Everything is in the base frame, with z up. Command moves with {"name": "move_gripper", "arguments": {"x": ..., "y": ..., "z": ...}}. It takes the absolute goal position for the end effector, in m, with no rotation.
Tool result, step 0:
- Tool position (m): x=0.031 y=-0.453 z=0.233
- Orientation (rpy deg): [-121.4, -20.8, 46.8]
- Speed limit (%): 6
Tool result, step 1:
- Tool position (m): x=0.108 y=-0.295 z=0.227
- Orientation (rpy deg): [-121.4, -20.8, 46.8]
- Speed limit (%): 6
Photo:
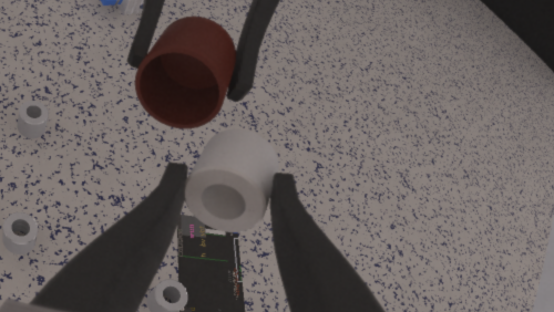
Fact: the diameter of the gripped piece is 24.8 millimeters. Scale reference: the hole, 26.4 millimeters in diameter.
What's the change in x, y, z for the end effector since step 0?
x=0.077 y=0.158 z=-0.006
